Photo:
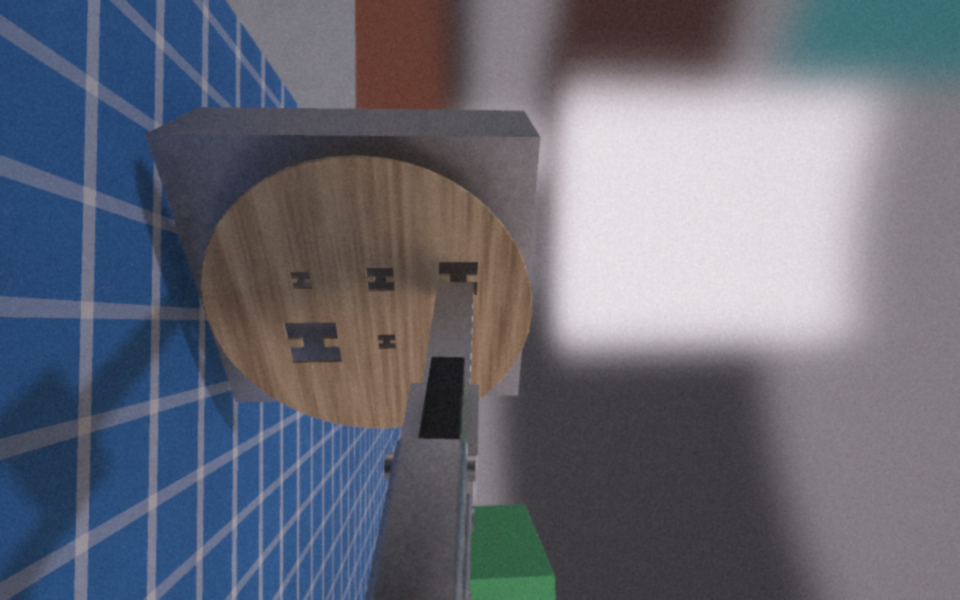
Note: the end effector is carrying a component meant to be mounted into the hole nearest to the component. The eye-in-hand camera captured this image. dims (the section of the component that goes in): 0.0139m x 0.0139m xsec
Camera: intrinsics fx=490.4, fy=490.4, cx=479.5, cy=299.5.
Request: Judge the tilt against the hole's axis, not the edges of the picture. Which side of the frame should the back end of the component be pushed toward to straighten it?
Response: Right
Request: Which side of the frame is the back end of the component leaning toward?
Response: Left
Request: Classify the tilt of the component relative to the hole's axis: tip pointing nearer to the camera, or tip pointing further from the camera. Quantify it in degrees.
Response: 0°
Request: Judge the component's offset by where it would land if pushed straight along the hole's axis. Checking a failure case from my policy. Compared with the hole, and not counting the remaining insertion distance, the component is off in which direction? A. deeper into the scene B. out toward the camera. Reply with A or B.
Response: A
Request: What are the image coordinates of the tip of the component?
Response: (455, 297)
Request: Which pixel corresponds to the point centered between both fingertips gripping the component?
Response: (448, 410)
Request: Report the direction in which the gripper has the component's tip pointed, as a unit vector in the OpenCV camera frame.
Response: [0.01, -0.55, 0.84]
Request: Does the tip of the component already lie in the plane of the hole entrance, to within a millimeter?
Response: no
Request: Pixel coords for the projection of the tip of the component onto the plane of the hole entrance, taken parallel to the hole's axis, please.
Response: (455, 284)
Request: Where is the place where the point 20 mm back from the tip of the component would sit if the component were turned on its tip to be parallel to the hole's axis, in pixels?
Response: (456, 326)
